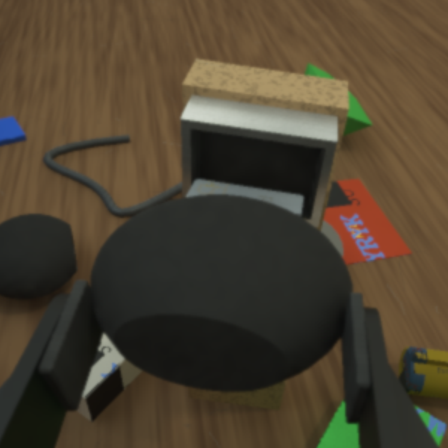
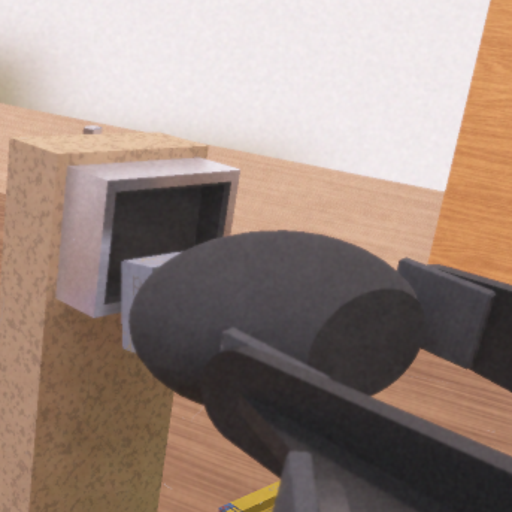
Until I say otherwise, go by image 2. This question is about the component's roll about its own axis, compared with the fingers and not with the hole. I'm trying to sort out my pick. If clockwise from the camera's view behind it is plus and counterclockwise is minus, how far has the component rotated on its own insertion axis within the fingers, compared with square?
5°
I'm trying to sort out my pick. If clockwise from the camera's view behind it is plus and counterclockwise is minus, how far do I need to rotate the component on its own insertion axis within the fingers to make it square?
-5°
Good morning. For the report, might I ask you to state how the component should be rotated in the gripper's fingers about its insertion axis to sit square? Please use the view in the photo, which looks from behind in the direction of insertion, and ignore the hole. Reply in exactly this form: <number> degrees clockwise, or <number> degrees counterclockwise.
5 degrees counterclockwise
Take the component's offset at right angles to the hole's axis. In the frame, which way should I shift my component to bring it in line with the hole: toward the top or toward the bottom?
top
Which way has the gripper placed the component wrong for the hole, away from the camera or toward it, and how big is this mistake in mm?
Away from the camera, 3.6 mm.
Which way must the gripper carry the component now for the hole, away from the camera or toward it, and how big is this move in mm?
Toward the camera, 3.6 mm.
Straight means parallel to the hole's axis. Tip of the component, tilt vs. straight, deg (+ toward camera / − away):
-6°
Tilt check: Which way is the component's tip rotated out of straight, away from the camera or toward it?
The tip is rotated 6° away from the camera.
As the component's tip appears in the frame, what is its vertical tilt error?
Tip tilted down
